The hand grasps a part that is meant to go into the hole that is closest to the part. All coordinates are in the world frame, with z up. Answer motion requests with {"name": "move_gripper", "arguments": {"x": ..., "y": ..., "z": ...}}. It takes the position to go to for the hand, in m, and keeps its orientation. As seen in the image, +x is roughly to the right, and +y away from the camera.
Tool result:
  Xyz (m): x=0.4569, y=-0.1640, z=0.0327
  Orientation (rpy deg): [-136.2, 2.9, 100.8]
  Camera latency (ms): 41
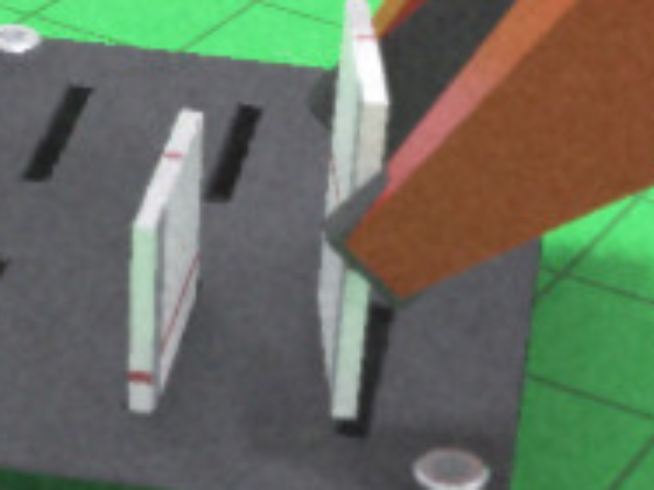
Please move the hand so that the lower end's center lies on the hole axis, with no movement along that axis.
{"name": "move_gripper", "arguments": {"x": 0.4600, "y": -0.1640, "z": 0.0327}}
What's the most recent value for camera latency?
41 ms
